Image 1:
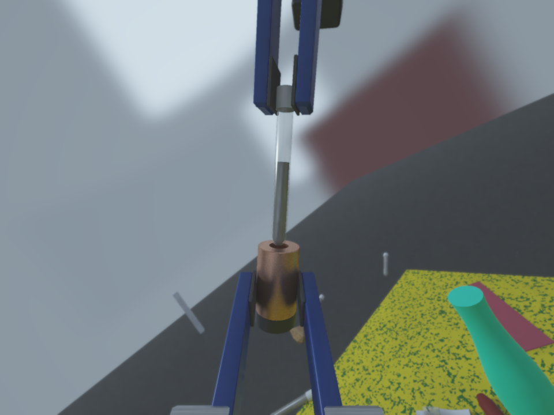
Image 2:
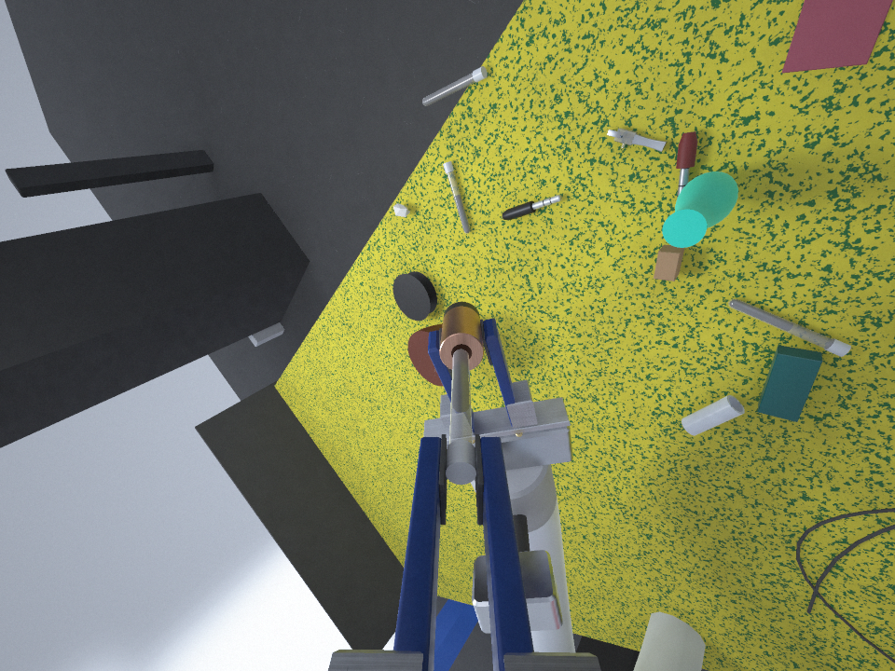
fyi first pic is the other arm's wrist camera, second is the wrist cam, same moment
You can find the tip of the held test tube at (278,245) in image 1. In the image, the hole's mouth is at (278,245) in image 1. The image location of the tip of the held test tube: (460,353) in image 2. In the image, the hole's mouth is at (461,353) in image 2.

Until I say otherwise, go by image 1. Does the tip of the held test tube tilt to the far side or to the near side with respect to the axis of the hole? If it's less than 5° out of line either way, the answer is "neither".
neither
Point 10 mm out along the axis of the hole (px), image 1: (279,227)
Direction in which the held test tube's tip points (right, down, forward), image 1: [-0.05, 0.99, 0.14]
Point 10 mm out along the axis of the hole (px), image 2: (461,363)
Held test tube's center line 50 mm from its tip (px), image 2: (460,414)
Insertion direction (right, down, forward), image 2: [0.03, -0.44, 0.90]
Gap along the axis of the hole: 0.2 mm
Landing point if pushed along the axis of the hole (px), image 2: (460,353)
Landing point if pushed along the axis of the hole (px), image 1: (278,245)
